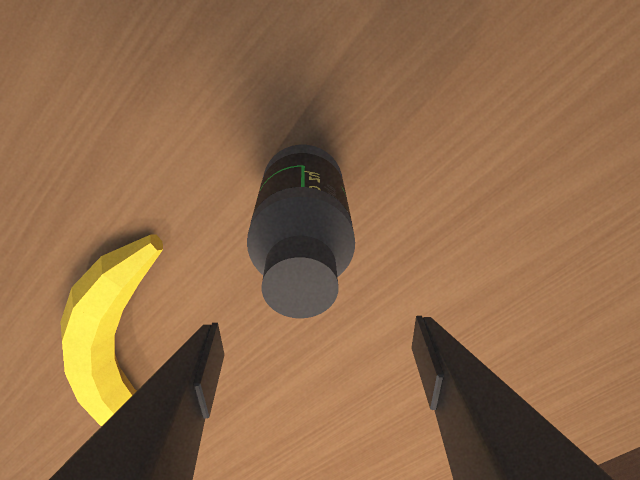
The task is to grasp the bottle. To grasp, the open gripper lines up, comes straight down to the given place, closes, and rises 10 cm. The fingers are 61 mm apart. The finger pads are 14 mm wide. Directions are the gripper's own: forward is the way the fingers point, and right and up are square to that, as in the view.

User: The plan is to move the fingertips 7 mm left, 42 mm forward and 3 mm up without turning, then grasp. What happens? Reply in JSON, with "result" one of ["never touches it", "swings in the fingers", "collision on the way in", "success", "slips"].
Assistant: {"result": "success"}
